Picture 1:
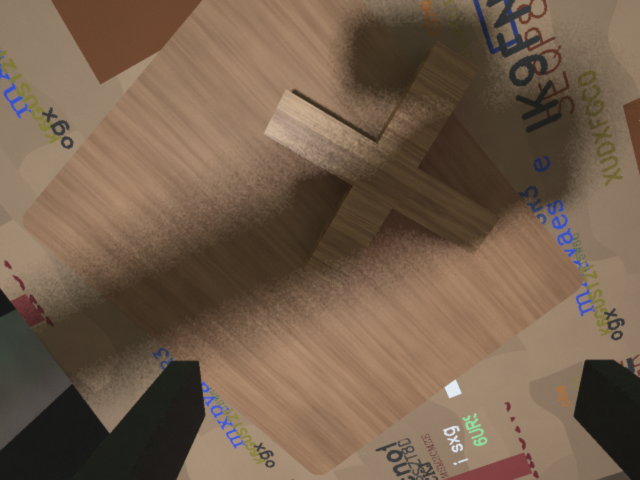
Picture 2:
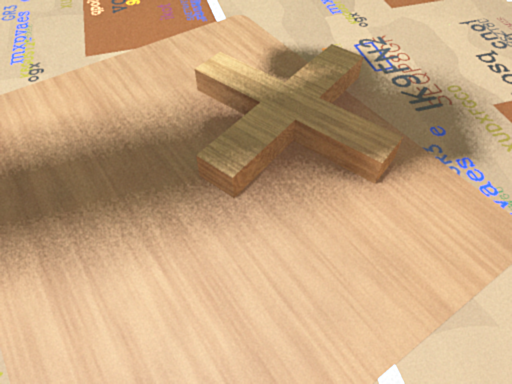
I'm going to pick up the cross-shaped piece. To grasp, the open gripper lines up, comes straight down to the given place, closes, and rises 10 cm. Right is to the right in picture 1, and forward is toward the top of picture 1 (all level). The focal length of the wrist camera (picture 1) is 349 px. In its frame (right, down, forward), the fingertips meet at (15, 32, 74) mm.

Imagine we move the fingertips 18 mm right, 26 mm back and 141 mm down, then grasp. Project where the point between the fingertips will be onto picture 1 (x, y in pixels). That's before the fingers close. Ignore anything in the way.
(376, 273)

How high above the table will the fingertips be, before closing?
5 mm

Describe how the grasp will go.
A finger hits the cross-shaped piece on the way in.

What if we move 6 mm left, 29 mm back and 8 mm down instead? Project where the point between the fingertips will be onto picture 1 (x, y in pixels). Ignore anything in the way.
(353, 463)

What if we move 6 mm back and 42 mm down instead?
(366, 320)

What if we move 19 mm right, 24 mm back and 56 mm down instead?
(409, 345)

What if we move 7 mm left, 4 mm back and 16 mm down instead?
(349, 360)

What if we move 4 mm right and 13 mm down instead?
(394, 354)

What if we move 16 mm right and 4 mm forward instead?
(467, 373)

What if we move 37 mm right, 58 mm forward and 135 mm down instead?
(420, 131)
